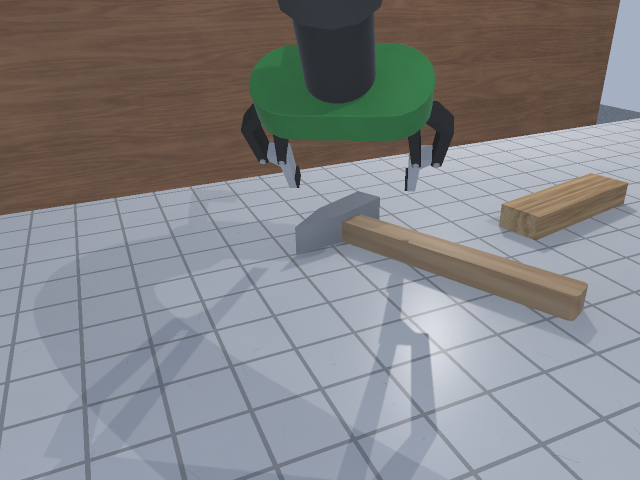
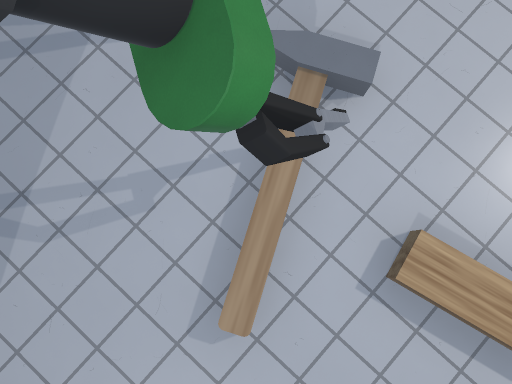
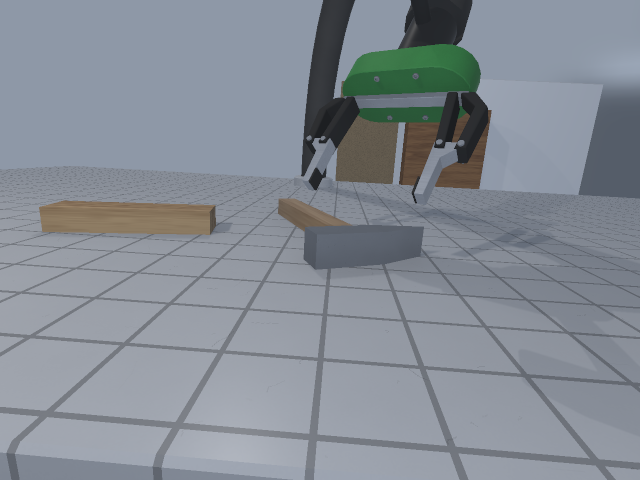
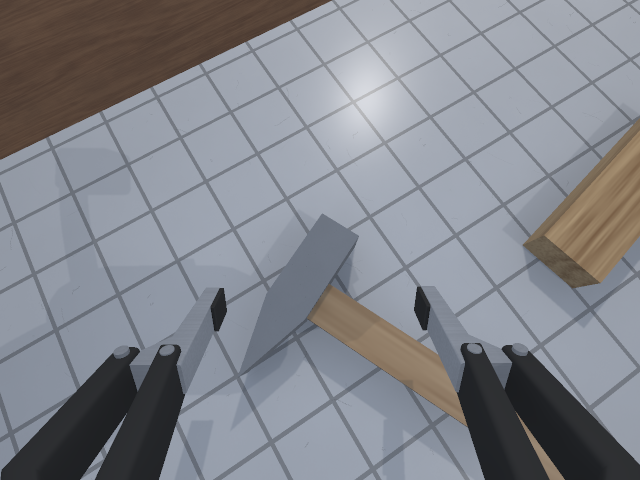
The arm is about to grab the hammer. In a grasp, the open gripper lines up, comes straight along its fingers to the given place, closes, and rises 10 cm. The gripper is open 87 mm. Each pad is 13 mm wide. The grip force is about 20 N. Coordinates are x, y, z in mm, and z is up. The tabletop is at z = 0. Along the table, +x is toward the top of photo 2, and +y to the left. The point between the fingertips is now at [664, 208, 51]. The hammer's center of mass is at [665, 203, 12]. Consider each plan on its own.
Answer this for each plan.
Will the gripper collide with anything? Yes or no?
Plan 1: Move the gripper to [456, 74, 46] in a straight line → No
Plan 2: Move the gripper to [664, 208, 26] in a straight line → No
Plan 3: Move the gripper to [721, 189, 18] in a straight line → Yes
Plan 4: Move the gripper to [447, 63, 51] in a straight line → No
